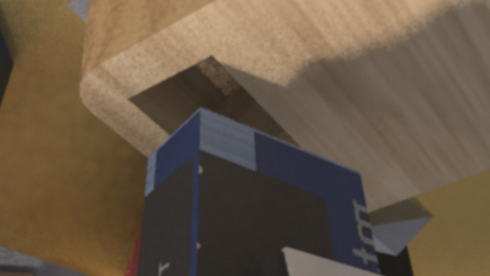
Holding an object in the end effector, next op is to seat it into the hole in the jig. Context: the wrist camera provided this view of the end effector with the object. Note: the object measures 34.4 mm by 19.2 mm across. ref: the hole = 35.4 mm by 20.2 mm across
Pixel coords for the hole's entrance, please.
x=218, y=124

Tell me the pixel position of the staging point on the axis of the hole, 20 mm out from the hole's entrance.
x=229, y=213

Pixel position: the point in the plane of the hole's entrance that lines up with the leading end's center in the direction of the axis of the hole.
x=243, y=113

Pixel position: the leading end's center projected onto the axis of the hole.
x=224, y=170

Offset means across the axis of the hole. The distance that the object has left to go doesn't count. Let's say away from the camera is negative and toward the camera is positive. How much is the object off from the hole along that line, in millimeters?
+2.4 mm

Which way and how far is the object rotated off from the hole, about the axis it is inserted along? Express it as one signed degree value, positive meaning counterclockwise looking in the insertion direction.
+25°

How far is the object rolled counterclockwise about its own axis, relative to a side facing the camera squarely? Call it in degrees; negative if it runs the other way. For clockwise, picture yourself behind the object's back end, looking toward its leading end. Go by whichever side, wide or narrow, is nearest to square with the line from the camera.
-36

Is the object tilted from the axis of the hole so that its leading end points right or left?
right

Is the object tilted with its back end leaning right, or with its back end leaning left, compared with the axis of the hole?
left

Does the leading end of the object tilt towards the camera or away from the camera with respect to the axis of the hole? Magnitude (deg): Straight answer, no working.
towards, 3°

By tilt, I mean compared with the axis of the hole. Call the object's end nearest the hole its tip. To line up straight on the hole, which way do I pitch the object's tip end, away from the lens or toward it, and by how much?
Away from the lens, 3°

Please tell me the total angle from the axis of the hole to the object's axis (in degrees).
7°
